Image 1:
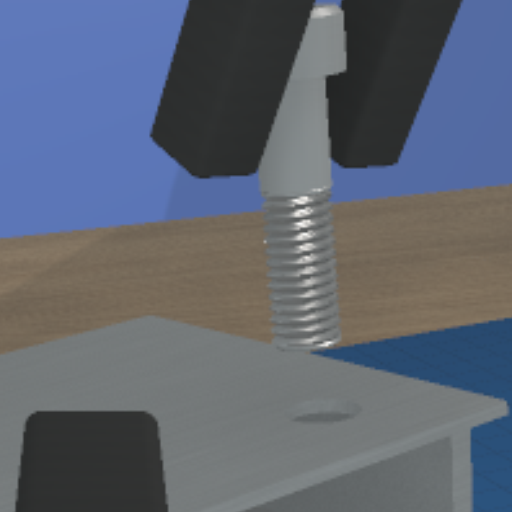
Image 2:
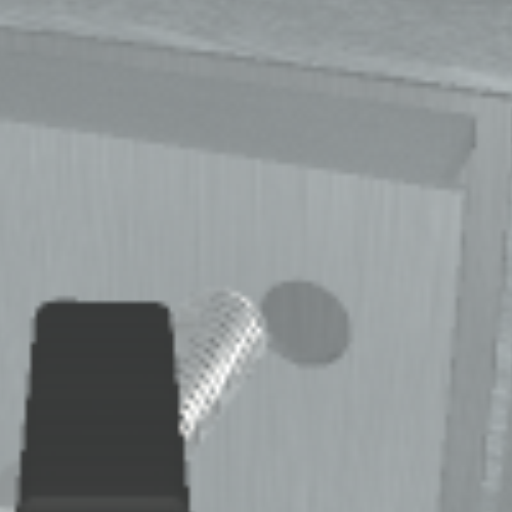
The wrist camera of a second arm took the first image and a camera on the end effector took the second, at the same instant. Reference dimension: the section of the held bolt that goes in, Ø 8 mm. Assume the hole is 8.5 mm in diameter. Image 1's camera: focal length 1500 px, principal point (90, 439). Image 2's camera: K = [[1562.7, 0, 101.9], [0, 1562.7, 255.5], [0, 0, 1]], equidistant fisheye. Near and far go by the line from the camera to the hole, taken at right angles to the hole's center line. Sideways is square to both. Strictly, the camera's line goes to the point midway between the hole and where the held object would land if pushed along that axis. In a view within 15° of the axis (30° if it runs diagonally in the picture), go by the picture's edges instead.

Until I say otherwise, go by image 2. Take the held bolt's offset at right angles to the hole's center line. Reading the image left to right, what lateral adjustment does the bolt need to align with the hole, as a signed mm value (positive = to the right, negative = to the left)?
+5.2 mm
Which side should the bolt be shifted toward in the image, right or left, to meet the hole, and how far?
Right, 5.2 mm
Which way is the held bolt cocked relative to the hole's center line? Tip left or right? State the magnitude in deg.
0.2° right
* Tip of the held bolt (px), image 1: (307, 342)
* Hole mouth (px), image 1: (322, 410)
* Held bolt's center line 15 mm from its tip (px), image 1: (297, 210)
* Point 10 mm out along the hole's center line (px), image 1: (318, 323)
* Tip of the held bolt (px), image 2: (226, 326)
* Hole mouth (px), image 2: (304, 324)
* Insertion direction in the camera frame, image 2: [0.43, -0.44, 0.79]
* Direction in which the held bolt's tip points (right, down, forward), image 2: [0.43, -0.45, 0.78]
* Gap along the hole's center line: 6.5 mm
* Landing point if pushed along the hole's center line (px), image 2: (253, 290)
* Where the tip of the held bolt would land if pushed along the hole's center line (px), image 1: (310, 397)
